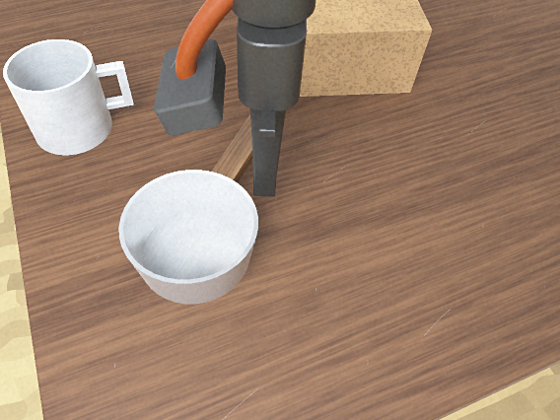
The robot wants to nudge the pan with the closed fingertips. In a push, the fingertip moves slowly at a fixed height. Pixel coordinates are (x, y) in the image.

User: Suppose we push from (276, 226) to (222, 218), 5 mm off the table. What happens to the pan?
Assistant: It slides, and turns counterclockwise by about 20° (seen from above).
